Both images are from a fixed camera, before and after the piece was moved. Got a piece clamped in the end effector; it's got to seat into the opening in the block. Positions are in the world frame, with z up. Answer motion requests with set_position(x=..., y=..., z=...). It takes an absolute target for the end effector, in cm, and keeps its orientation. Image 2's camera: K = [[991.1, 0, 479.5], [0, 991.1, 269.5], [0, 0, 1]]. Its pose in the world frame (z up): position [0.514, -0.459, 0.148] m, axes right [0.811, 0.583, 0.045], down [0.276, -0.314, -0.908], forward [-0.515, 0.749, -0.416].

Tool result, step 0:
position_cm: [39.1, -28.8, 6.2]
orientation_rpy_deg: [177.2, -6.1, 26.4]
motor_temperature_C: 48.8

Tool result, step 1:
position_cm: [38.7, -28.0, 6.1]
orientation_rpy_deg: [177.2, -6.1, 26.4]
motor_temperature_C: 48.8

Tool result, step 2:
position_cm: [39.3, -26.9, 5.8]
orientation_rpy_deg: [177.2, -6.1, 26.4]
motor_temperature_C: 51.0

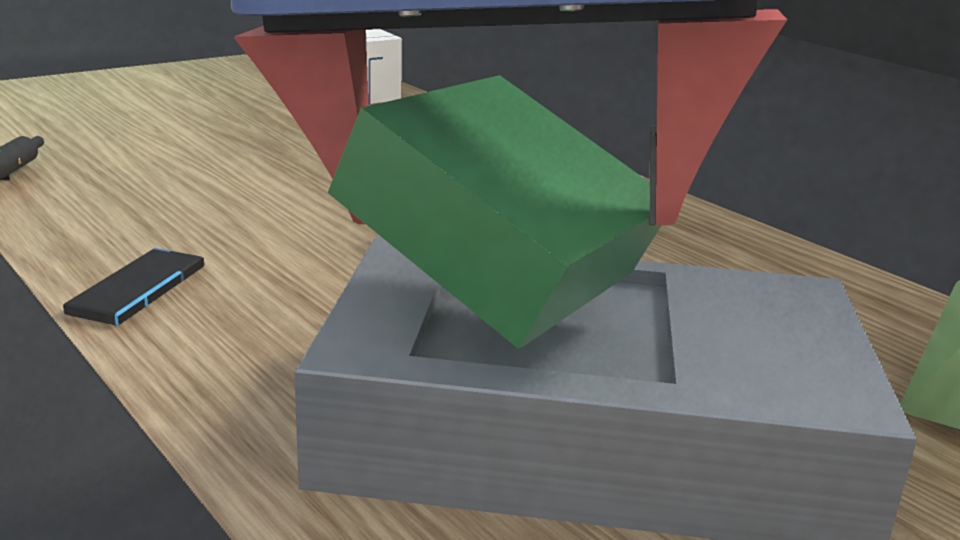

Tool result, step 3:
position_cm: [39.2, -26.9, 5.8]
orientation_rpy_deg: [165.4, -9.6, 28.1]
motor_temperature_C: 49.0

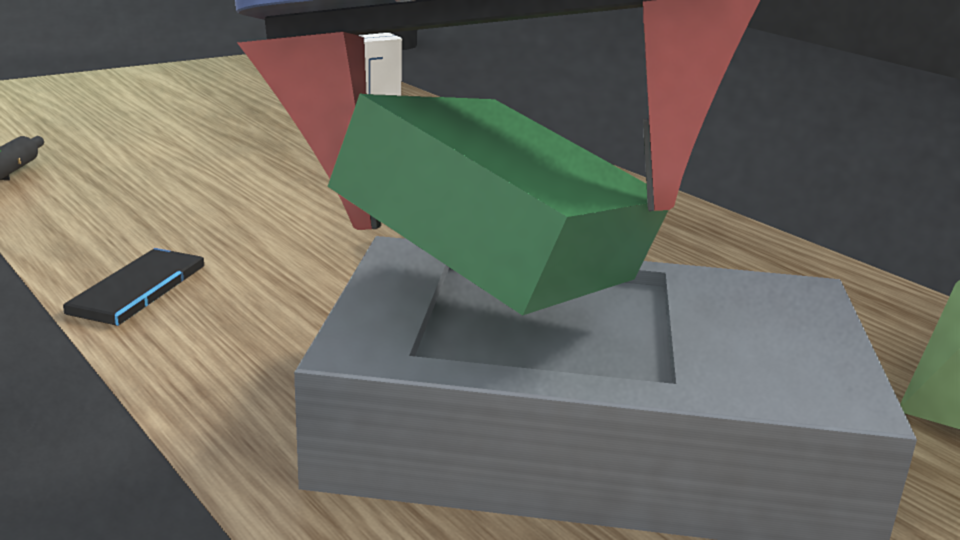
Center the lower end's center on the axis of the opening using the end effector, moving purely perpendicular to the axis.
set_position(x=40.5, y=-25.8, z=5.8)

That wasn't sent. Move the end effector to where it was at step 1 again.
set_position(x=38.7, y=-28.0, z=6.1)
